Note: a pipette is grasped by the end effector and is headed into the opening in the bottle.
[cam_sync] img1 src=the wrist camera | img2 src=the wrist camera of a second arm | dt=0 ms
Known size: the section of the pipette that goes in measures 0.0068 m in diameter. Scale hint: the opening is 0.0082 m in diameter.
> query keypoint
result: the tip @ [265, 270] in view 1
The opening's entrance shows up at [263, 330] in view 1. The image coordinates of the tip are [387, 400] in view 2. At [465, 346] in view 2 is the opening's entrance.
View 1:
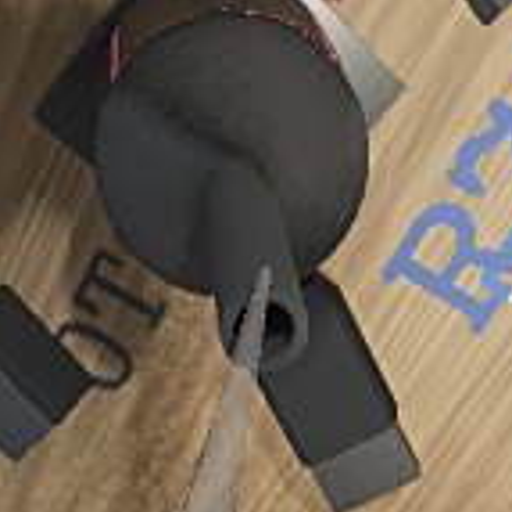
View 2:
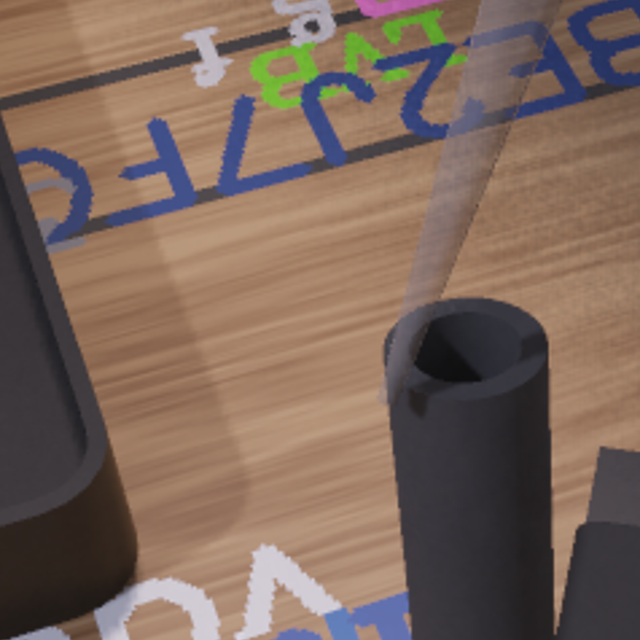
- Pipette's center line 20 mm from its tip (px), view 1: [241, 376]
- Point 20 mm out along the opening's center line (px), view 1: [277, 401]
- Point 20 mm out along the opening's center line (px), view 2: [450, 99]
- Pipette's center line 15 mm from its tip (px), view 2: [448, 218]
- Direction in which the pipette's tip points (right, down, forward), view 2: [-0.30, 0.73, 0.61]
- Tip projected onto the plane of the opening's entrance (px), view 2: [387, 404]
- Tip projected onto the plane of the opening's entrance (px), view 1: [265, 269]

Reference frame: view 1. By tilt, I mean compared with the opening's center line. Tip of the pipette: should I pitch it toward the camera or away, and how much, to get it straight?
Away, 12°

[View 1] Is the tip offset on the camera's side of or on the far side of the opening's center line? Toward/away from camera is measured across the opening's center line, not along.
Camera's side

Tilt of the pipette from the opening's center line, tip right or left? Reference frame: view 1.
Right

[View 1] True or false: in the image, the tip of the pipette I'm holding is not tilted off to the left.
True

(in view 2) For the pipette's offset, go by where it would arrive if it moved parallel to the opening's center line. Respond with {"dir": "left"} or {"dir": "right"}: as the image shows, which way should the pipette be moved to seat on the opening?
{"dir": "right"}
